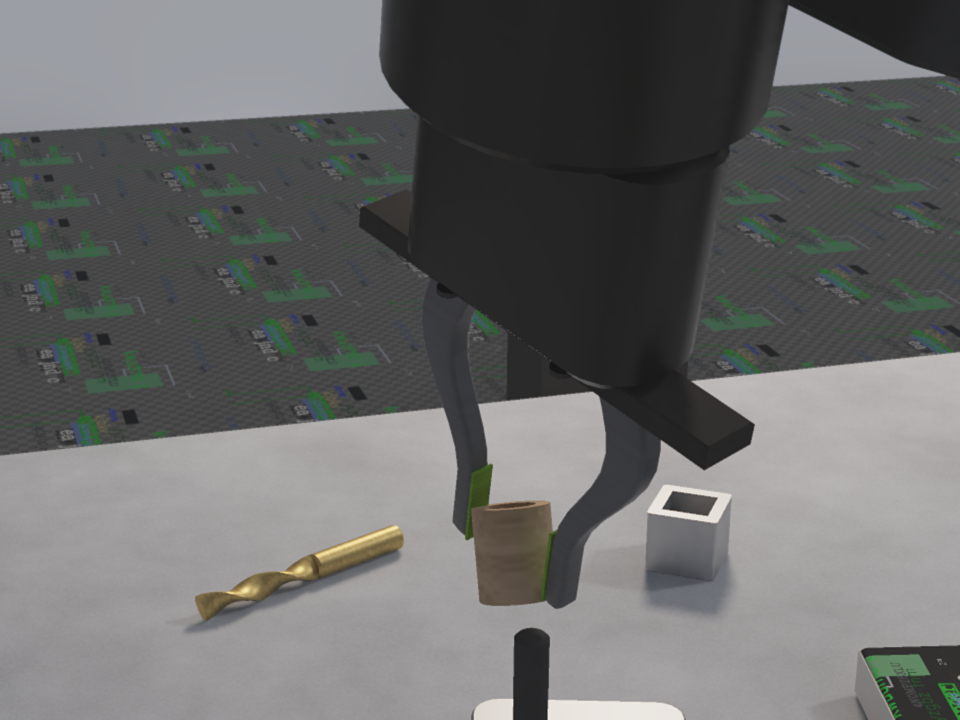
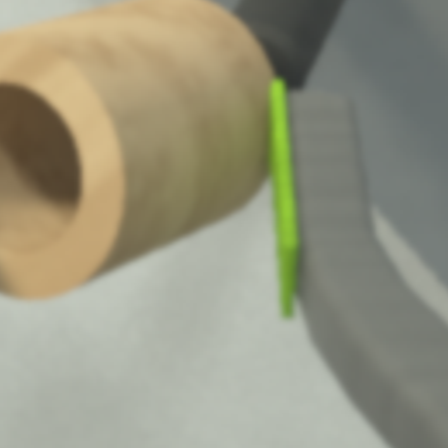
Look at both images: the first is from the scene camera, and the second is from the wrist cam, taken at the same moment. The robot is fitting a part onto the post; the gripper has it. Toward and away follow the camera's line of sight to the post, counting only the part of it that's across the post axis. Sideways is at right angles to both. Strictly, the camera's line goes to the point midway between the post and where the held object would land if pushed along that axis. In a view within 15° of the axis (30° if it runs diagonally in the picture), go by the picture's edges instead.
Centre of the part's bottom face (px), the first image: [518, 599]
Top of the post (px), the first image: [531, 634]
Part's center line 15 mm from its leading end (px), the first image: [513, 534]
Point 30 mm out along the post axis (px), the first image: [534, 515]
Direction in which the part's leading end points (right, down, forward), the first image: [0.09, 1.00, 0.02]
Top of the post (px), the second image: [253, 73]
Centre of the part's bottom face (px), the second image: [180, 107]
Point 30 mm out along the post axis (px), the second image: [157, 249]
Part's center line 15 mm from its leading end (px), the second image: [68, 147]
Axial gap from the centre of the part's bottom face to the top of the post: 7.5 mm
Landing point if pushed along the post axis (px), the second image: [203, 70]
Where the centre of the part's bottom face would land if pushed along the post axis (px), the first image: [518, 628]
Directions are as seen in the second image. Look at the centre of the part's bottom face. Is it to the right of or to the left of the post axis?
Left
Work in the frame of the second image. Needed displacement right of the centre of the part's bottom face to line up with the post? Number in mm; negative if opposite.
+3.6
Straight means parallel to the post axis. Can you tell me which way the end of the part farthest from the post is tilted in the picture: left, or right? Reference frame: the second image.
Left
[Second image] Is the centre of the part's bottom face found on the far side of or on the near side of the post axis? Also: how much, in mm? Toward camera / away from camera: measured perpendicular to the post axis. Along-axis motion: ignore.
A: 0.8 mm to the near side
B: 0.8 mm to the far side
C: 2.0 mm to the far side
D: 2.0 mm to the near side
C
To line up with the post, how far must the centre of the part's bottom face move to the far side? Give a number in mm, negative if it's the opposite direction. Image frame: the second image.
-2.0
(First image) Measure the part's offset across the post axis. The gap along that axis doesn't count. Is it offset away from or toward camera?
Away
